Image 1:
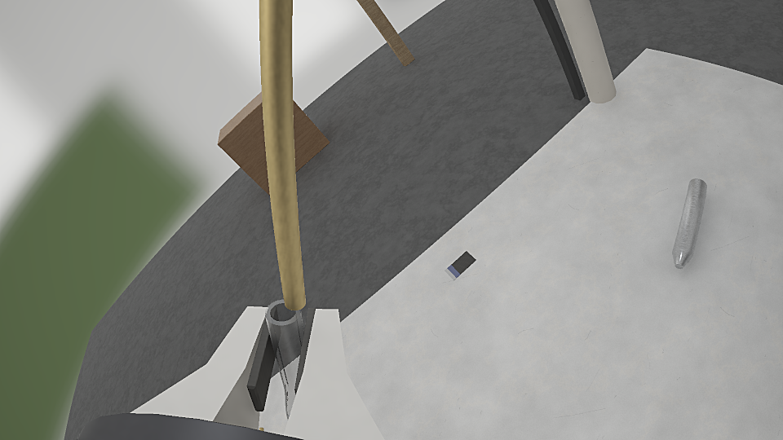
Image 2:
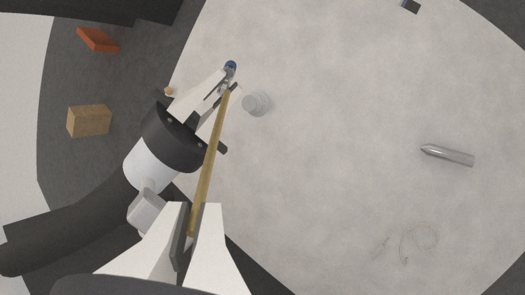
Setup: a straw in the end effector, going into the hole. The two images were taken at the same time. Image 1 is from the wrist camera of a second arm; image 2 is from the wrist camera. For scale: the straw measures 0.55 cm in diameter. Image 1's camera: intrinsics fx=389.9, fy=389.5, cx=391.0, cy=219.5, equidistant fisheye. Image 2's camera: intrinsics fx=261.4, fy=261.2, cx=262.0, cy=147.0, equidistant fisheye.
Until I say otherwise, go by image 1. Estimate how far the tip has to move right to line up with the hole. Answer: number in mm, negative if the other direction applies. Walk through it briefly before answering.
Tip at [295, 302], hole at [282, 312]
Gap along the axis ≈ 0.7 mm
Pushed straight in, it lands at [295, 304]
Its miss has a component of 13.8 px right
Scale that way ≈ 3.93 px/mm
Offset = 13.8 / 3.93 = 3.5 mm
Answer: -3.5

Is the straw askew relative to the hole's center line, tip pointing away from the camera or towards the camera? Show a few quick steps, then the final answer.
Tip at [295, 302]
50 mm back along its center line: [277, 110]
If it were straight, that would be at [273, 104]
The difference has a component of 5.9 px towards the camera
At about 1.4 px/mm, that's 5.9 / 1.4 = 4.2 mm
Its back end leans asin(4.2 / 50) = 5° that way, so its tip points away from the camera
Answer: away

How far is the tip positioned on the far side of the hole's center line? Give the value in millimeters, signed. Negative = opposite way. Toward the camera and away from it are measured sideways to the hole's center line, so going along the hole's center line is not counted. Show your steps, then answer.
Image 1: tip at [295, 302], hole at [282, 312]
Image 2: tip at [227, 92], hole at [222, 92]
Let g be the gap along the axis, d the offset away from image 1's camera, and s the offset to the right in image 1
s ≈ 3.5 mm
In image 1 it looks 1.9 mm out along the axis: 0.71 g + 0.7 d - 0.02 s = 1.9
In image 2 it looks -0.9 mm out along the axis: 0.36 g - 0.92 d + 0.18 s = -0.9
Solving: g = 0.8 mm, d = 2.0 mm
Answer: 2.0

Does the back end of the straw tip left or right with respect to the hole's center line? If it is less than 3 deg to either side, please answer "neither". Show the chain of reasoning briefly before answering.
Tip at [295, 302]
50 mm back along its center line: [277, 110]
If it were straight, that would be at [273, 104]
The difference has a component of 3.1 px right
At about 5.44 px/mm, that's 3.1 / 5.44 = 0.6 mm
Its back end leans asin(0.6 / 50) = 1° that way, so its tip points left
Answer: neither

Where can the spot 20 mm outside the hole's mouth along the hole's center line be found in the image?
[271, 247]

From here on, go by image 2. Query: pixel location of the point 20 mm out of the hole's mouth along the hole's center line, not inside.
[219, 101]

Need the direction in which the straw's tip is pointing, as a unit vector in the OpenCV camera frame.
[0.00, -0.60, 0.80]

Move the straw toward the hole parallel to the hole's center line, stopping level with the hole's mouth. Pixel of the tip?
[227, 91]

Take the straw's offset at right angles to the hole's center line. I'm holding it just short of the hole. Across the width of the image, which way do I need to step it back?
To the left.

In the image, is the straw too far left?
No
